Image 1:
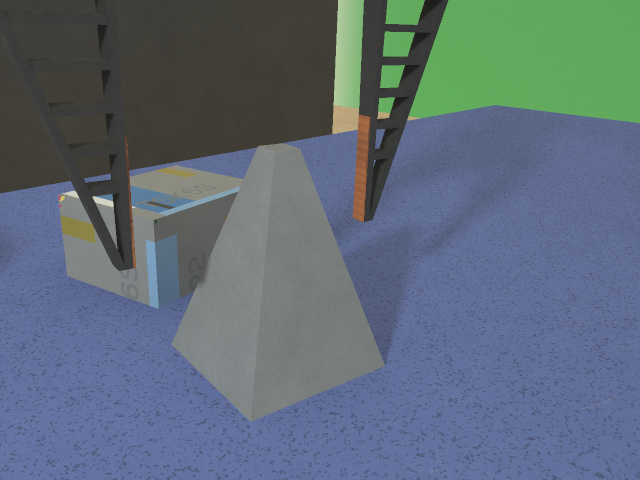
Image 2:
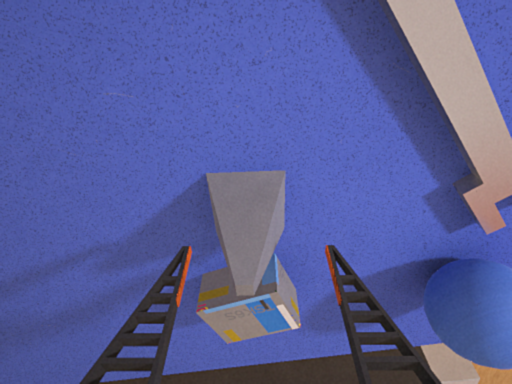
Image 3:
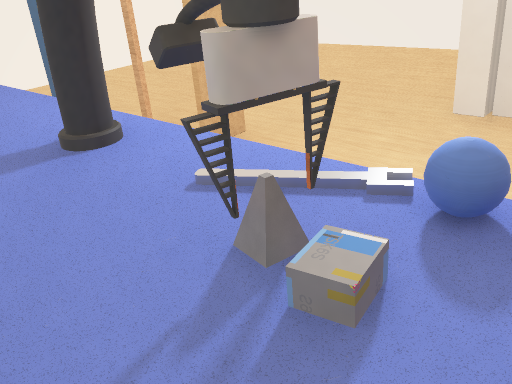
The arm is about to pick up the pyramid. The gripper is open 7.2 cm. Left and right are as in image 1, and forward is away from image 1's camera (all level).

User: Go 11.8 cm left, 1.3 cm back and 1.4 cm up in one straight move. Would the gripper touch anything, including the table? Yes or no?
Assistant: Yes
